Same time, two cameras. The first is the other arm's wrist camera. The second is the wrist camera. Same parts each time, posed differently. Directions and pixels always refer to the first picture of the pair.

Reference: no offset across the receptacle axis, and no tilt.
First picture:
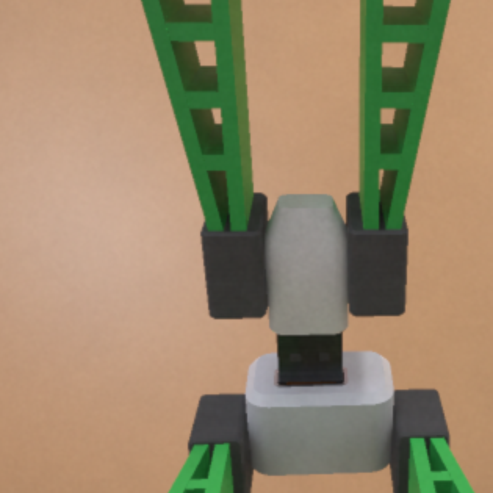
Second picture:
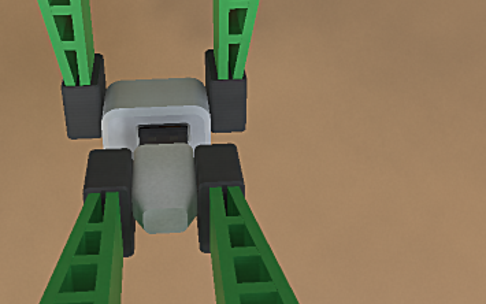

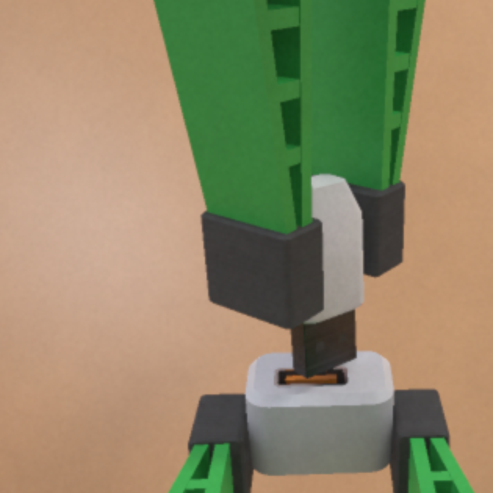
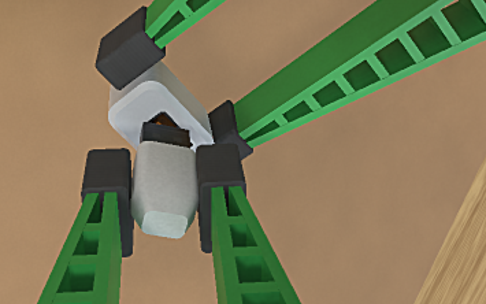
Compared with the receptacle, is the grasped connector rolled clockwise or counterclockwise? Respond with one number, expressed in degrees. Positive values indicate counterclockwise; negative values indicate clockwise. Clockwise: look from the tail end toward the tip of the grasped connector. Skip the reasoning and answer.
37.5

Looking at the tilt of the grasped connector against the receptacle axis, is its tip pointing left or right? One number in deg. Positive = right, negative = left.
1.5
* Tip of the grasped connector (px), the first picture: (325, 365)
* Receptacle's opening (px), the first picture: (311, 376)
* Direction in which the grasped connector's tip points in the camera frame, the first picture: [0.01, 0.90, 0.43]

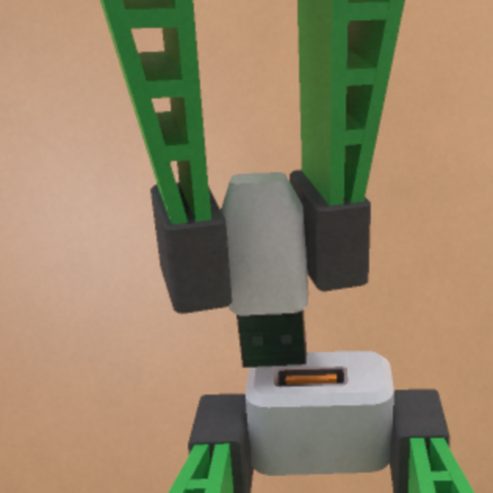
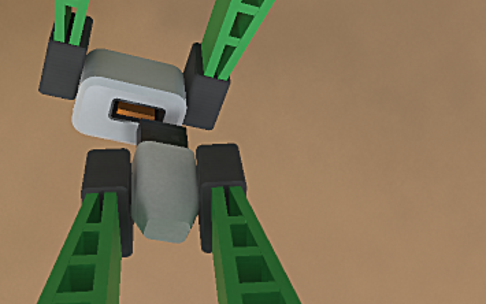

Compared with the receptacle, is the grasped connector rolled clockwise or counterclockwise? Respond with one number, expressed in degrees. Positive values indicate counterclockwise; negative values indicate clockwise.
-0.3

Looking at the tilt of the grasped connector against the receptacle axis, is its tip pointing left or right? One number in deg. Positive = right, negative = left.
1.9
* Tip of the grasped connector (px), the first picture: (275, 361)
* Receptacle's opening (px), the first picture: (311, 376)
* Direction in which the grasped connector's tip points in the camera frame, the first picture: [0.02, 0.90, 0.43]

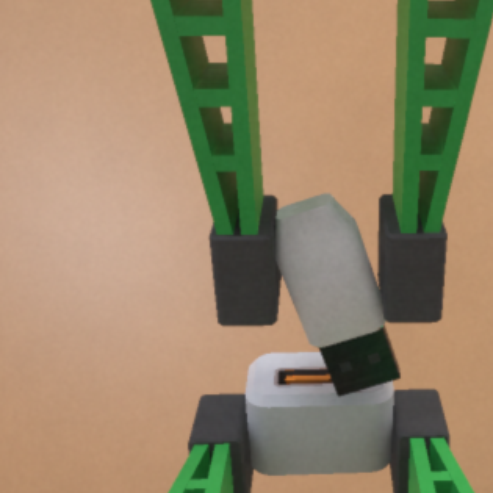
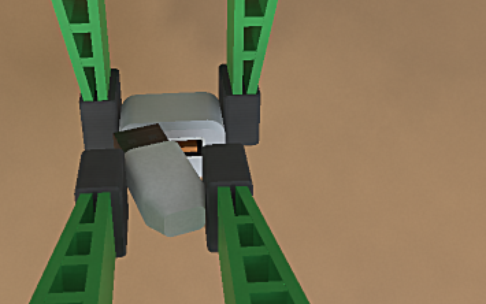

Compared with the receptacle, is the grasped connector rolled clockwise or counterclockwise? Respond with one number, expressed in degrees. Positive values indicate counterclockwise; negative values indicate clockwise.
0.0

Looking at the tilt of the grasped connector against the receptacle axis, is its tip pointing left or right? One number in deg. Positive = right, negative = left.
18.0
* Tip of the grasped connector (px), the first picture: (369, 382)
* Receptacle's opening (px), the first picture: (311, 376)
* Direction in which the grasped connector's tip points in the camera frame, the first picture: [0.29, 0.84, 0.45]
